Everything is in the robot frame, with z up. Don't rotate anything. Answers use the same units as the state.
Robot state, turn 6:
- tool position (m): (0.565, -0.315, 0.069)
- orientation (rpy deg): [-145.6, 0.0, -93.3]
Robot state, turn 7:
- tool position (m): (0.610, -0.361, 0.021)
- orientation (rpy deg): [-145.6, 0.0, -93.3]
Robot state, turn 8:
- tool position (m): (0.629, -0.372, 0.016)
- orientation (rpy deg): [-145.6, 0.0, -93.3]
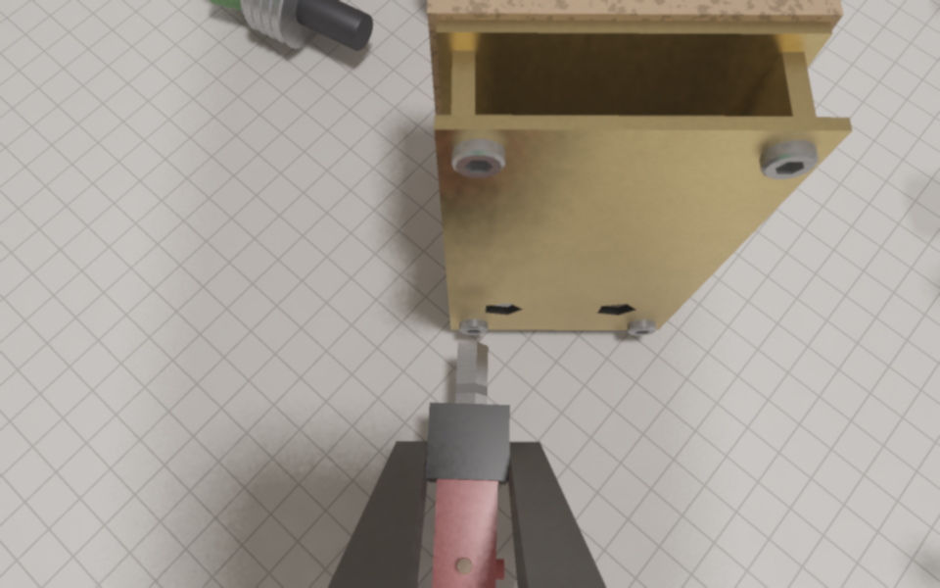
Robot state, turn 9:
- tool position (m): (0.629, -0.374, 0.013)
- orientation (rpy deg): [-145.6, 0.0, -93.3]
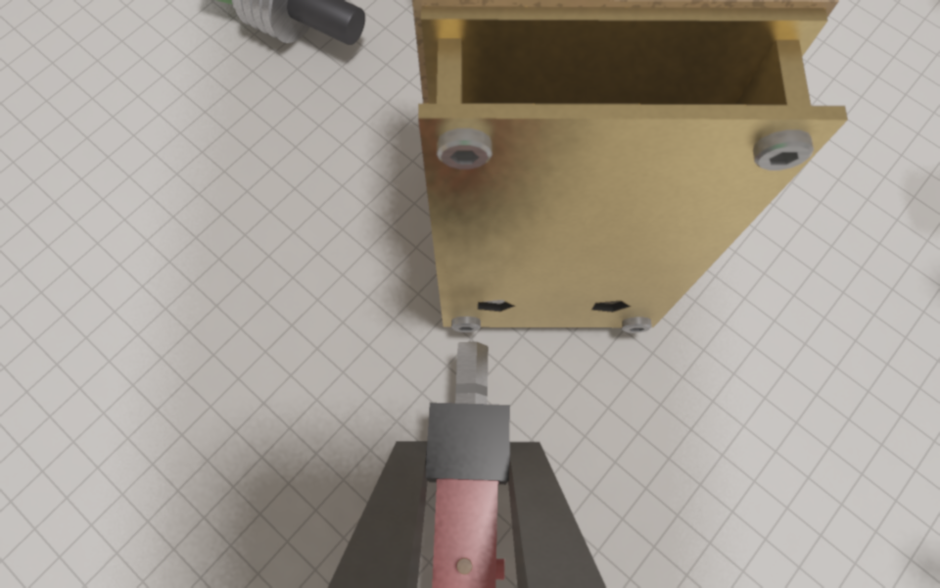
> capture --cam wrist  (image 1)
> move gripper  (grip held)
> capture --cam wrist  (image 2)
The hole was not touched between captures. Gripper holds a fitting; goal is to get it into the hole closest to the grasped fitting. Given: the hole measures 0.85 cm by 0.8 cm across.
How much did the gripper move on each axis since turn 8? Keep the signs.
(0.000, -0.002, -0.003)
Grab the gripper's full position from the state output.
(0.629, -0.374, 0.013)
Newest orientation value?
[-145.6, 0.0, -93.3]
